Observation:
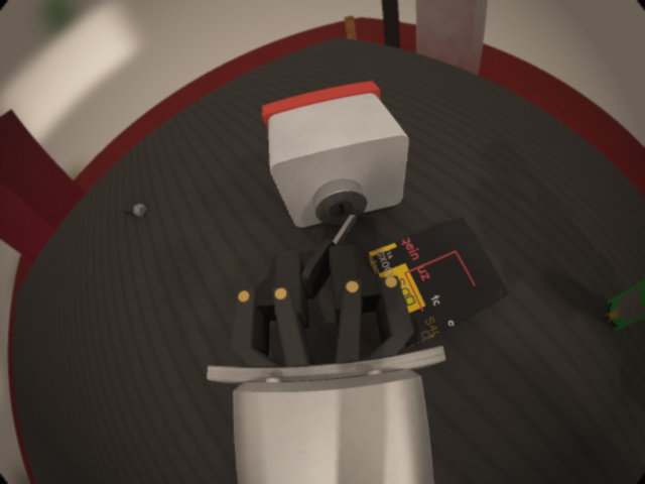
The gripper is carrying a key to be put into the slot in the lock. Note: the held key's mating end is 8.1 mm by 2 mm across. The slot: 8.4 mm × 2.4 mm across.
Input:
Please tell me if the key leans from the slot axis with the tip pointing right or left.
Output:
right
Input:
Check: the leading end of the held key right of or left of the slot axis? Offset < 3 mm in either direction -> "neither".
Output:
right
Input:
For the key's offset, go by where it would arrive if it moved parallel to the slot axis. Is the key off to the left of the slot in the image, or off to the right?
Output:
It's off to the right.
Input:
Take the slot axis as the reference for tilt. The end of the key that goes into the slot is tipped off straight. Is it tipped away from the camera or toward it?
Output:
away
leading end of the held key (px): (354, 216)
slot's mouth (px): (341, 209)
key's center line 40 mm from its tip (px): (315, 276)
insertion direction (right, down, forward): [-0.18, -0.84, 0.52]
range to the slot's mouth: 13.7 cm
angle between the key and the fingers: 34°
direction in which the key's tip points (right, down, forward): [0.50, -0.72, 0.48]
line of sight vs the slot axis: 52°
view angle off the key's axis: 52°
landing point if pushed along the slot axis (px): (350, 204)
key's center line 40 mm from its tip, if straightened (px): (375, 286)
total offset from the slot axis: 5.6 mm
